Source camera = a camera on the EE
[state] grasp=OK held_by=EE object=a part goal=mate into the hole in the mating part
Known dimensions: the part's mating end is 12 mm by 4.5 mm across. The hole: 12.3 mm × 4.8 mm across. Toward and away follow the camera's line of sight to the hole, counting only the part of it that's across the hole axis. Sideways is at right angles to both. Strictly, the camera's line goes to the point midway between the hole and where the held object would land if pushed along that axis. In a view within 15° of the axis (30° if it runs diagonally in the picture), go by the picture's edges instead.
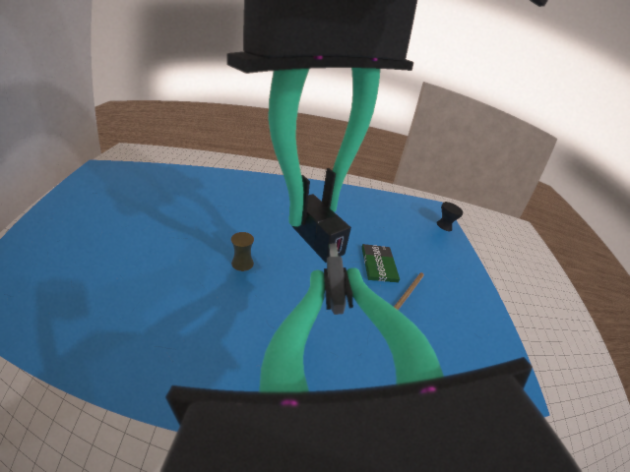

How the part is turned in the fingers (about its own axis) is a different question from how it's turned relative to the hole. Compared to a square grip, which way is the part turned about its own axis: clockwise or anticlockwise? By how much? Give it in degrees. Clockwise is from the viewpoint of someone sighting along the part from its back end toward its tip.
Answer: 0°
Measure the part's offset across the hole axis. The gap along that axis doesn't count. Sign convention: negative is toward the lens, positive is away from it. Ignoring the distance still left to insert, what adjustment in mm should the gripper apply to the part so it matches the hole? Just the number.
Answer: 3
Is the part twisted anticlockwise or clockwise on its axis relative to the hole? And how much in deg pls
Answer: Anticlockwise, 9°
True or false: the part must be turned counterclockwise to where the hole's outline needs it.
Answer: False
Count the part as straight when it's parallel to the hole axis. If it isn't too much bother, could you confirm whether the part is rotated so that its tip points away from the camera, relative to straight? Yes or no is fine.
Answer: Yes
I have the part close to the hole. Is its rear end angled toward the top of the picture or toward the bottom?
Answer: Bottom
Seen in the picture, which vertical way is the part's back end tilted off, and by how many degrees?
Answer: Down, 26°
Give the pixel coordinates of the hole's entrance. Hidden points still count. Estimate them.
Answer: [338, 245]
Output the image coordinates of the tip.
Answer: [332, 250]
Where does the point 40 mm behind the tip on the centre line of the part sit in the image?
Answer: [338, 304]
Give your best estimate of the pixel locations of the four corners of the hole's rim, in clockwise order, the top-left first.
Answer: [336, 239], [342, 237], [339, 251], [333, 253]
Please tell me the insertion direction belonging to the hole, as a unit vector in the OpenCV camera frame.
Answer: [-0.56, -0.59, 0.58]
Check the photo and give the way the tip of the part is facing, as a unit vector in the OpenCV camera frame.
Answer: [-0.02, -0.68, 0.73]
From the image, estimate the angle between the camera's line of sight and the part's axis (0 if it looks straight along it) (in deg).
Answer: 45°
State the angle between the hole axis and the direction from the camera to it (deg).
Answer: 59°
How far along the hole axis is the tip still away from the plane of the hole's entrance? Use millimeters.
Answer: 2 mm
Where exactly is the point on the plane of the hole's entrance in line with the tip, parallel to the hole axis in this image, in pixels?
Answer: [331, 248]
